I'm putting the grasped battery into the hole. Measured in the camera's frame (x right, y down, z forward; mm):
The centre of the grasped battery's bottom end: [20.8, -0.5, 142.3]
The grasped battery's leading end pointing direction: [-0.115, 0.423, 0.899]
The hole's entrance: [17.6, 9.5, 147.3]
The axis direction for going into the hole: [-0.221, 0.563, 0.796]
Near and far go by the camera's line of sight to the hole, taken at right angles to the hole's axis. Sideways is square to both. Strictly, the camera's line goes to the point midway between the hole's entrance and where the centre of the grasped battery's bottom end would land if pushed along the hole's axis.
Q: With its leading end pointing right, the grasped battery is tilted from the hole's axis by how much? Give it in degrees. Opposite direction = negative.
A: 0
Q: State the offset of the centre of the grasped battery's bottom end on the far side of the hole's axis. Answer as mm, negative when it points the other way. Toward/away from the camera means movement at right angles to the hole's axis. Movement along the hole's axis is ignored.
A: 5
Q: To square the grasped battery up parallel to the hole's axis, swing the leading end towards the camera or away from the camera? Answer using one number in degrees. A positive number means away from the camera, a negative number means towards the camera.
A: -12
